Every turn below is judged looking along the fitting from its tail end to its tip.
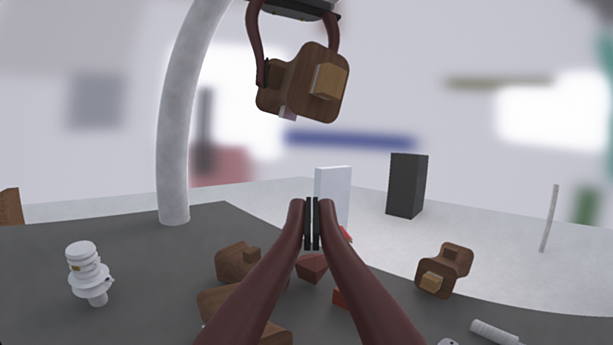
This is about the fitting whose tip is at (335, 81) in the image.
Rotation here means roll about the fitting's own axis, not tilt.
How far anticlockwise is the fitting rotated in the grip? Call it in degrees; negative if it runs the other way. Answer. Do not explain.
9.0

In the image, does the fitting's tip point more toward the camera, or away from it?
toward
